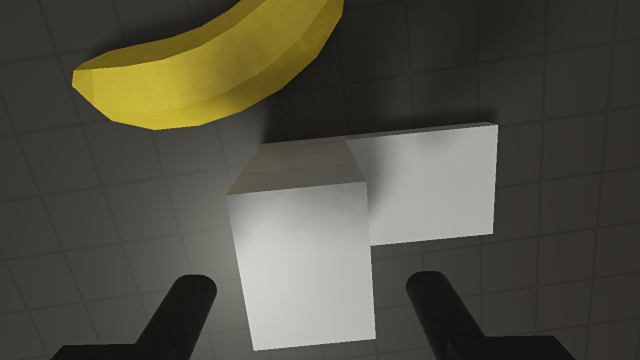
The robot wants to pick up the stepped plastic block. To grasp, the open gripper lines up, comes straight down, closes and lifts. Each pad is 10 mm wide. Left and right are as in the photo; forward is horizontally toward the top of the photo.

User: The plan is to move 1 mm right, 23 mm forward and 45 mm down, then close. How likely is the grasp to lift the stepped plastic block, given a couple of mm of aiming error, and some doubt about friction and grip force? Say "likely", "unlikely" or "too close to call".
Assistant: likely

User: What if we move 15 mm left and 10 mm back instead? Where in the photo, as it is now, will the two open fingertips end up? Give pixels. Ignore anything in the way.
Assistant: (169, 317) and (353, 313)

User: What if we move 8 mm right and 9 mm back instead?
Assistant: (247, 313) and (430, 310)
